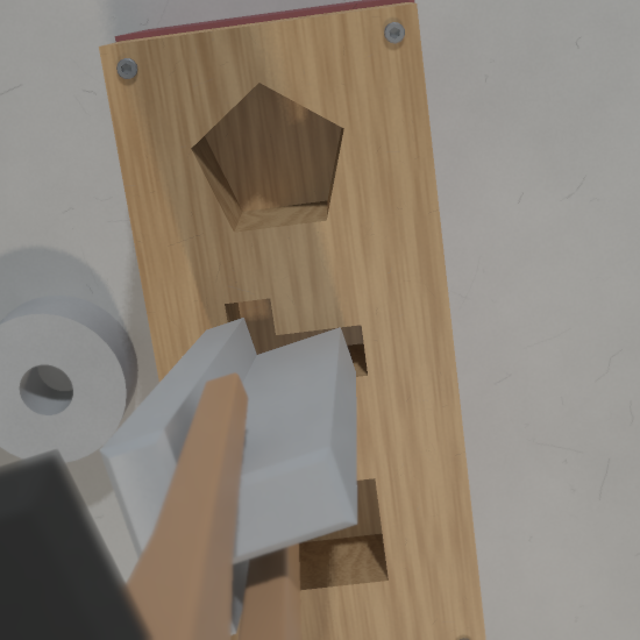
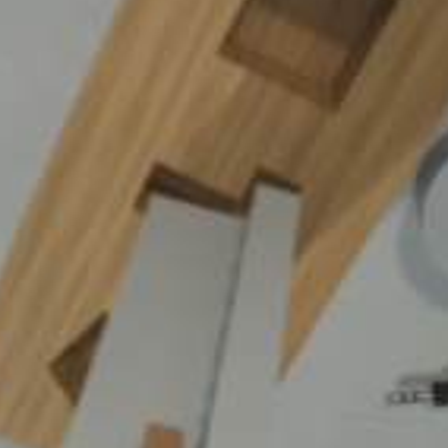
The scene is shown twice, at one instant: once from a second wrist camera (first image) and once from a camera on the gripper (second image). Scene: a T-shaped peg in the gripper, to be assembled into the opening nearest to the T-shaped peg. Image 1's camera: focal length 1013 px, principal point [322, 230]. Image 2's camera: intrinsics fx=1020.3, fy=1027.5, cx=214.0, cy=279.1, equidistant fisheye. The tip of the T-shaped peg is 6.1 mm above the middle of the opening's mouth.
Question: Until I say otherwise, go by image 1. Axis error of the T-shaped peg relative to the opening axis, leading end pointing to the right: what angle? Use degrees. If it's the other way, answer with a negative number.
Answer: 2
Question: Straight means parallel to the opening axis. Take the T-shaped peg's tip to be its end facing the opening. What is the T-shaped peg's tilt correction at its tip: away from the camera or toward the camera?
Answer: The tip needs 9° toward the camera.
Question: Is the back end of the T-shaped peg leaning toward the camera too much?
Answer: Yes
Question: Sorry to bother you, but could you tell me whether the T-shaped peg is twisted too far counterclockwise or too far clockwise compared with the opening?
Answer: Counterclockwise
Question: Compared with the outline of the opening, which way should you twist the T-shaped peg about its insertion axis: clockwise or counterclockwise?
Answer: Twist it clockwise.
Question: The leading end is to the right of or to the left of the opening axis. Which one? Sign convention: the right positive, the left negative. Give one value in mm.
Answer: -2.3
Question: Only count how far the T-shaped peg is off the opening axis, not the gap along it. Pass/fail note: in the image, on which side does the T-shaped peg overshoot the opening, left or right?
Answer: Left
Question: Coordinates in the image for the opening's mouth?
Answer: [299, 358]
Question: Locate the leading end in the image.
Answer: [288, 369]
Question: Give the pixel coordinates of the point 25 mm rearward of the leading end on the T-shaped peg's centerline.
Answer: [279, 394]
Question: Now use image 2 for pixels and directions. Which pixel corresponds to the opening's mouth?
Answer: [206, 215]
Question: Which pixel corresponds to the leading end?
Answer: [215, 231]
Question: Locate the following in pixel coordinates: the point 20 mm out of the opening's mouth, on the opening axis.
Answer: [200, 253]
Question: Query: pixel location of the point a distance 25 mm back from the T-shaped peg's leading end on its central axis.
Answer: [198, 300]
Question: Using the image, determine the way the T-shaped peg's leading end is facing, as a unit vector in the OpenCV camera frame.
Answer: [0.13, -0.56, 0.82]
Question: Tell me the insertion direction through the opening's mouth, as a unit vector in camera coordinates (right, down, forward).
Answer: [0.05, -0.43, 0.90]
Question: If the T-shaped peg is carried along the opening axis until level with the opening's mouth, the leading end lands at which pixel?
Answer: [216, 220]
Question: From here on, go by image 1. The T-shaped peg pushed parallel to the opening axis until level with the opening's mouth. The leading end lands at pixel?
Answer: [289, 359]
